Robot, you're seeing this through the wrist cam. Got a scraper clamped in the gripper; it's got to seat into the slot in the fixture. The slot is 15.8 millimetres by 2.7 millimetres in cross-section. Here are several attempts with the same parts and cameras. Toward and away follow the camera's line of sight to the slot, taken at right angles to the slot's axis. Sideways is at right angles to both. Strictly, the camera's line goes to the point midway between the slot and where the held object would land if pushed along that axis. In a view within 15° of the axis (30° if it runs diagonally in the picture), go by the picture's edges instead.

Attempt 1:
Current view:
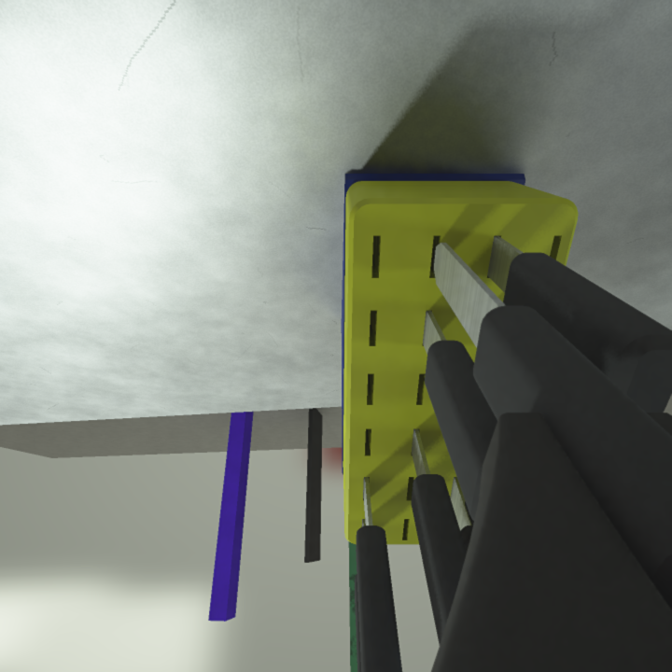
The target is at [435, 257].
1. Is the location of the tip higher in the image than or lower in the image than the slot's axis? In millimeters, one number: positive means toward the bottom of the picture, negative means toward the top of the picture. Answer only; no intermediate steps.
0

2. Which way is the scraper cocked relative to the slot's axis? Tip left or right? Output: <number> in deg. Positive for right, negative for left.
0

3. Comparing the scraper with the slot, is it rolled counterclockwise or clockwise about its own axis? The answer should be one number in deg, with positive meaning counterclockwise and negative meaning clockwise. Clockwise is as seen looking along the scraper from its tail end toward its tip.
0

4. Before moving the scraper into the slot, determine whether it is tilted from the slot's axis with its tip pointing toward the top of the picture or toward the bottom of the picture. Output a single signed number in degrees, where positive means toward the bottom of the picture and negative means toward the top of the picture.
0
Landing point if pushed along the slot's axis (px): [435, 257]

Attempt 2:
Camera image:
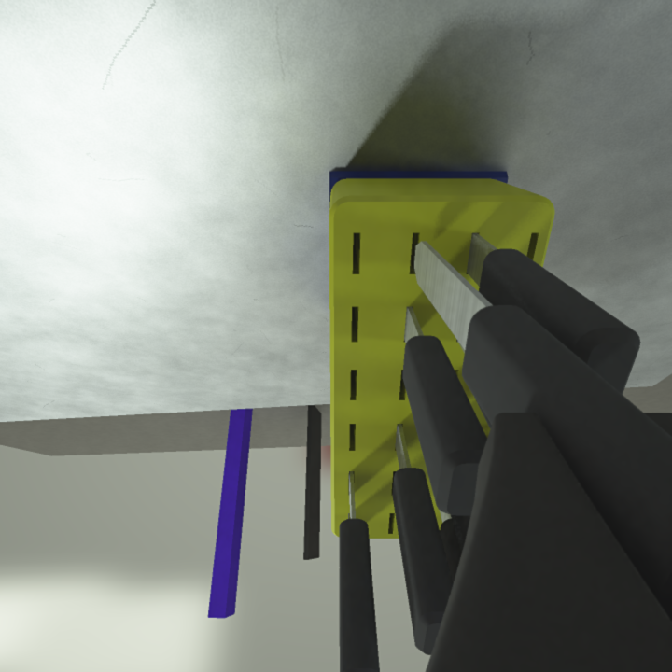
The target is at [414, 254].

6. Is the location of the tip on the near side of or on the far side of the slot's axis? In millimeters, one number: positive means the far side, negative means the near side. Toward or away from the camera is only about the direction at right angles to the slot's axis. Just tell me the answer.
0

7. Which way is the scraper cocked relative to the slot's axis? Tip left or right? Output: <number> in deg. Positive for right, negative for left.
-3

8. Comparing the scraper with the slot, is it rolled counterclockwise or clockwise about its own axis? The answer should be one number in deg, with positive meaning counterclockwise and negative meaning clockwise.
0

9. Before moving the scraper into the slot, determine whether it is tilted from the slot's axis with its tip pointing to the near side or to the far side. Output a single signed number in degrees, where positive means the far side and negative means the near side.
-2
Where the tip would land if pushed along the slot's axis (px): [414, 253]

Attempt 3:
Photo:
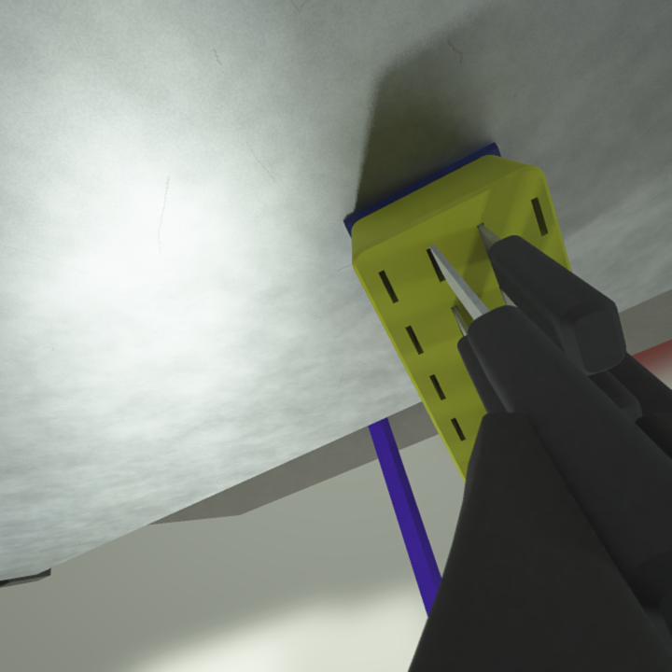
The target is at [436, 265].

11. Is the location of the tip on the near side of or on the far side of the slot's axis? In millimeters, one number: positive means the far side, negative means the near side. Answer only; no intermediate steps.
-10

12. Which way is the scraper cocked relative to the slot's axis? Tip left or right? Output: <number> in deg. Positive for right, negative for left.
-2

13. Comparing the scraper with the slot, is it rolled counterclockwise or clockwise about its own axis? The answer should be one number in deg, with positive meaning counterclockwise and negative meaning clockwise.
3

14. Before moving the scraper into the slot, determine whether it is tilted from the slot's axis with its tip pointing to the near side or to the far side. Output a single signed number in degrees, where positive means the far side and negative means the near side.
0
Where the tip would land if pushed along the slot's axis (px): [427, 243]

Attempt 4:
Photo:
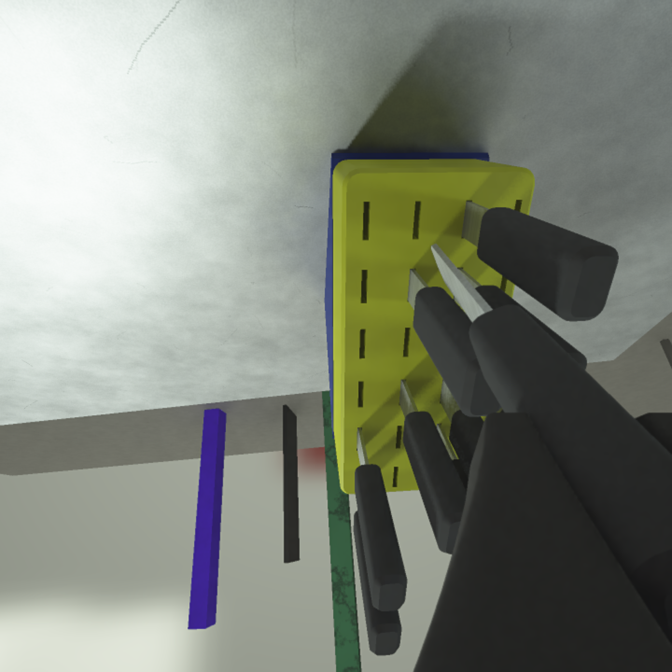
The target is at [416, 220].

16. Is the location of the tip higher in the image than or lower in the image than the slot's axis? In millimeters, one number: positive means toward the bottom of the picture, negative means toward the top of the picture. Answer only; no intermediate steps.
7

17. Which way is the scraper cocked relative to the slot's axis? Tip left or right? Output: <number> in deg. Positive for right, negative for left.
5

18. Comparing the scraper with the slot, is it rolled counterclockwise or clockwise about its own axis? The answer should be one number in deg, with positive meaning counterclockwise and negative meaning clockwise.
25

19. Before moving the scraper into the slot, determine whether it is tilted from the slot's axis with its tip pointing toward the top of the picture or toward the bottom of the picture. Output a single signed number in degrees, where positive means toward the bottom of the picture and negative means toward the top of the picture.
0
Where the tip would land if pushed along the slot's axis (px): [415, 238]

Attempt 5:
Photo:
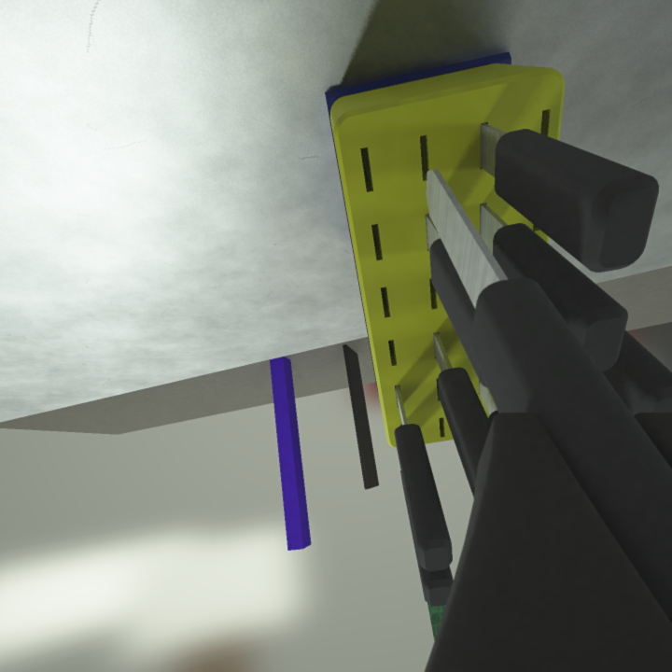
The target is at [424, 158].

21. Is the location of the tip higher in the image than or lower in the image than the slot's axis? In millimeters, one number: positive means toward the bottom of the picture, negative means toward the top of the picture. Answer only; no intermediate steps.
3

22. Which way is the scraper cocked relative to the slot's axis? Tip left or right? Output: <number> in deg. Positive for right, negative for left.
-1

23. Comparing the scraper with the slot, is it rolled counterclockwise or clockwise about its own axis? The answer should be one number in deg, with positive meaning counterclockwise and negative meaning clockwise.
-5

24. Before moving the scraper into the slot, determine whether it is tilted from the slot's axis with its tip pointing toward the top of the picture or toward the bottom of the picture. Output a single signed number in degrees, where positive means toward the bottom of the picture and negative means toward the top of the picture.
-8
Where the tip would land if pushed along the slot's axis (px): [415, 167]

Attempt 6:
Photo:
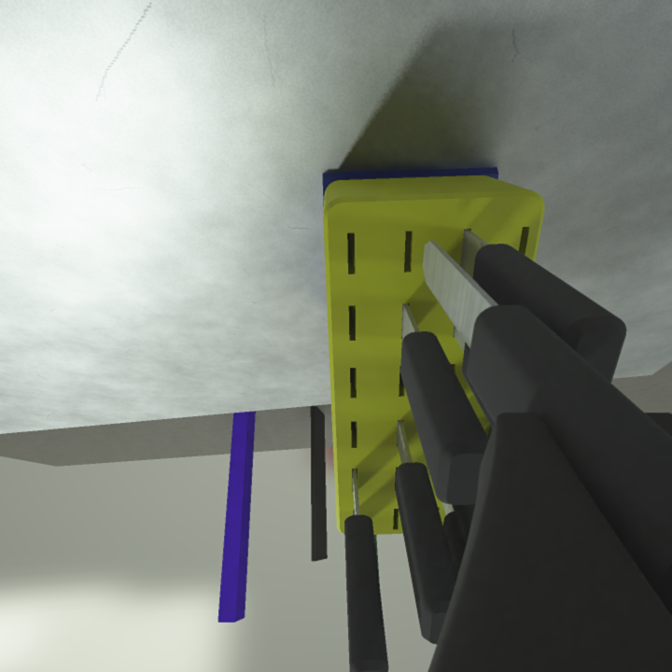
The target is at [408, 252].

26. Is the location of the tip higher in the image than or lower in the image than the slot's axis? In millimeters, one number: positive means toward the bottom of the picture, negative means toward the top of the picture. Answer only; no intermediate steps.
0

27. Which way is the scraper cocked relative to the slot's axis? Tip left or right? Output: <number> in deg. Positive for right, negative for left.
-1

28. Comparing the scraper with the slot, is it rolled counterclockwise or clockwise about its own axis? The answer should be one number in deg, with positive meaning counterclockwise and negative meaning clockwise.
-2

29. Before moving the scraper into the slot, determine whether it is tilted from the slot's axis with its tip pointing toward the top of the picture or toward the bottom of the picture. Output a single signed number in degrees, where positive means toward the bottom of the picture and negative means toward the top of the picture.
0
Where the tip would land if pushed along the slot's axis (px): [421, 251]

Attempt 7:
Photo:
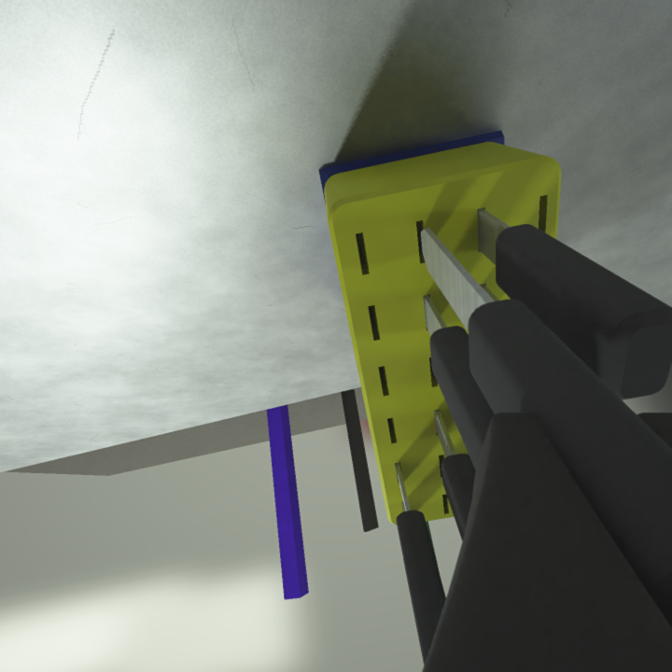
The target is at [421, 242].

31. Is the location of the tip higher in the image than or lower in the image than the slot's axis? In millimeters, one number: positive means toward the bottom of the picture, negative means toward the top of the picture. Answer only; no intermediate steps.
0

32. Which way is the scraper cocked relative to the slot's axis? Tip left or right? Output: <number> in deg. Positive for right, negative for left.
0

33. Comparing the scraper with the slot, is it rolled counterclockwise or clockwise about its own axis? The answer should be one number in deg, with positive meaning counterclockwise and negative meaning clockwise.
0

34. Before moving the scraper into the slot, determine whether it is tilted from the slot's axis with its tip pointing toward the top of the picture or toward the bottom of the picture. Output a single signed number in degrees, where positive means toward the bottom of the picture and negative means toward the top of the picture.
0
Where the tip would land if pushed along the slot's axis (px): [422, 242]

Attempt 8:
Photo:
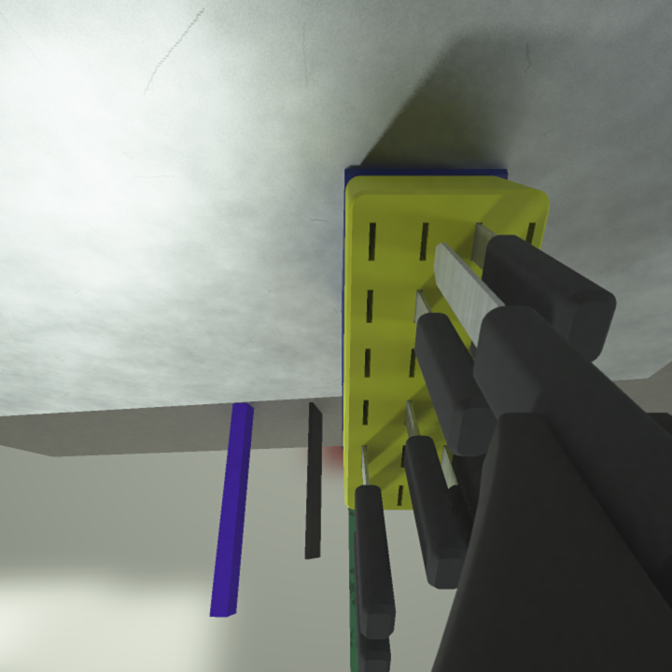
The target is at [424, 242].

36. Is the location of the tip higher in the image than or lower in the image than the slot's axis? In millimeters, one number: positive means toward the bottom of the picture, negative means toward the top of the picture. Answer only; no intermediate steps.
0

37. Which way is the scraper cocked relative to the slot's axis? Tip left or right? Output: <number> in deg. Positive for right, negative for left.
0

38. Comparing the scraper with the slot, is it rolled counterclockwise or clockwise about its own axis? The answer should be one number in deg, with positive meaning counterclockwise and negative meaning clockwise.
0

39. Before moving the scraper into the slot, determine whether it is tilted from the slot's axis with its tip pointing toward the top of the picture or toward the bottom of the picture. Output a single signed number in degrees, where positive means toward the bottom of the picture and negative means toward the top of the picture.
0
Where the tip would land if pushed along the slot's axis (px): [424, 242]
